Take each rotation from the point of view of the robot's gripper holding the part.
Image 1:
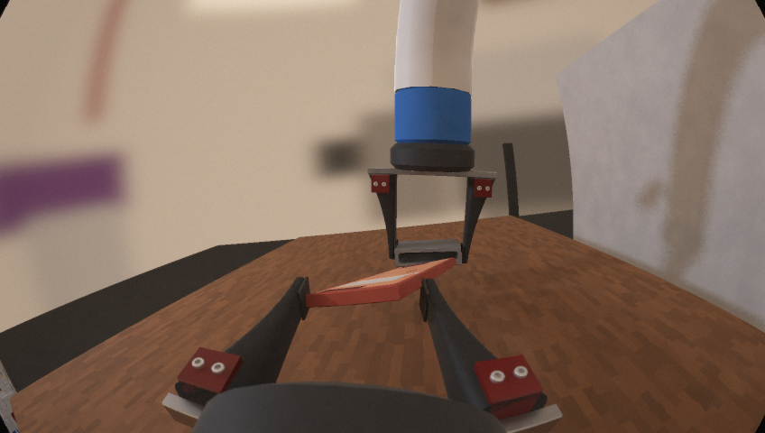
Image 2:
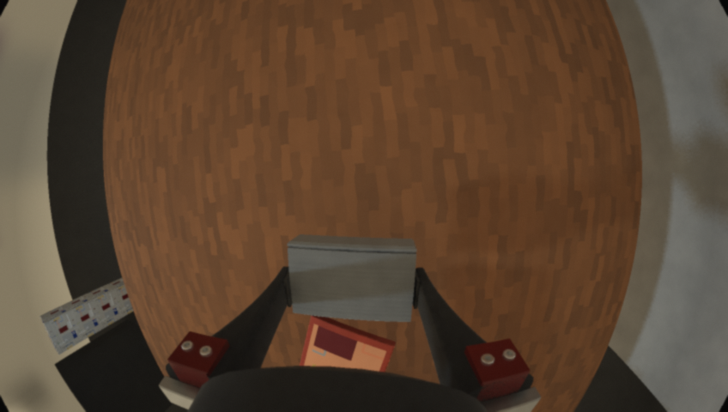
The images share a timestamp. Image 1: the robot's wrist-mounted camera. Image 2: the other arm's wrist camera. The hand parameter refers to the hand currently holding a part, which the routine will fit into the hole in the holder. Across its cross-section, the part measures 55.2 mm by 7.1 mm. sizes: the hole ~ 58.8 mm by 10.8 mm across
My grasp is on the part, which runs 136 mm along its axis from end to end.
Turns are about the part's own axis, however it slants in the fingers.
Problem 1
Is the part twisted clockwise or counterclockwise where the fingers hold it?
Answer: Counterclockwise
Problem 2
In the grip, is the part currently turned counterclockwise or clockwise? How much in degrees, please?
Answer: 12 deg counterclockwise
